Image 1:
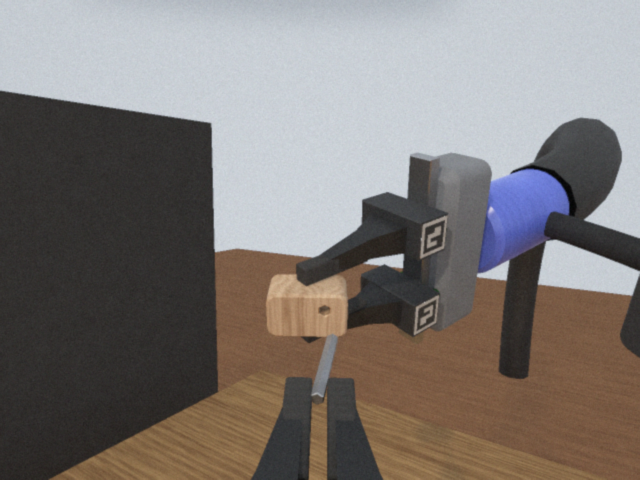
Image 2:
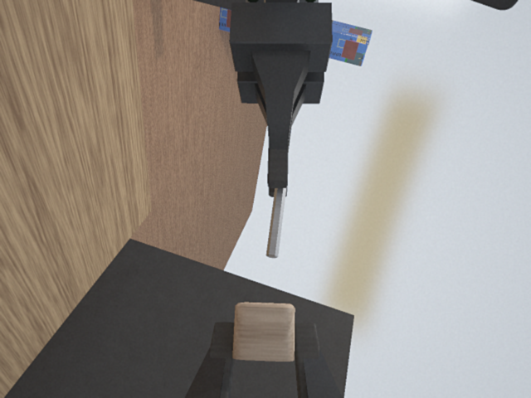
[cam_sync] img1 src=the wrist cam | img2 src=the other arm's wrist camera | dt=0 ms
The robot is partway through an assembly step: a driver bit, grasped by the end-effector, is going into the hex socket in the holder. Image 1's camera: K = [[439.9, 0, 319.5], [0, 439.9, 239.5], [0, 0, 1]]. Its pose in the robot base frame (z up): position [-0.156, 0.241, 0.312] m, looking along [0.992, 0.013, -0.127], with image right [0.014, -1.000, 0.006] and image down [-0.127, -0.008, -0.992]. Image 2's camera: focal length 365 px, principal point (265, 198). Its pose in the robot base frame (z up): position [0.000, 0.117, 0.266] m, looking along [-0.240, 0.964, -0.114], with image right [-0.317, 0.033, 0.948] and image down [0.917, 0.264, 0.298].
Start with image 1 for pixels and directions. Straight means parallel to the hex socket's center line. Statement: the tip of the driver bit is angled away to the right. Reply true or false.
true
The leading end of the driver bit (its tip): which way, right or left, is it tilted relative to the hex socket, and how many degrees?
Right, 8°
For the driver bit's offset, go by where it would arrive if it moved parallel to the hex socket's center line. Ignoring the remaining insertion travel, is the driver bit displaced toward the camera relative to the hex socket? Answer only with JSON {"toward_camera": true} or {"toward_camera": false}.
{"toward_camera": false}
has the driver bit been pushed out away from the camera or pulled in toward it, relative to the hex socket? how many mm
pushed out away from the camera, 1.1 mm
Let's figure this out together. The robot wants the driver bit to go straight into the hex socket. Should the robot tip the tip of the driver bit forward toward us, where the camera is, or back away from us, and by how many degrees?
Forward toward us, 6 degrees.
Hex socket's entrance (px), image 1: (324, 311)
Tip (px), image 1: (332, 338)
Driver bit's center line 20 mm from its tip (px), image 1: (323, 373)
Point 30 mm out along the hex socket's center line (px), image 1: (324, 365)
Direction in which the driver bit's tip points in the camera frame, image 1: [0.16, -0.31, 0.94]
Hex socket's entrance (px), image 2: (274, 304)
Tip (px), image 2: (271, 256)
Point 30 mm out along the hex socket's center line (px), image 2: (276, 214)
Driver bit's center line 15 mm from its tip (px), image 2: (277, 214)
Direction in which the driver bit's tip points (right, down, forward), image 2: [-0.13, 0.91, -0.40]
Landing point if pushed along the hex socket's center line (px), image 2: (270, 304)
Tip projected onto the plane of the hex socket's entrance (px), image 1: (332, 313)
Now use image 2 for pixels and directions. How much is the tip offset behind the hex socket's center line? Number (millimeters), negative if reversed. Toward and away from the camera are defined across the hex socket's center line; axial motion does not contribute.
-2.7
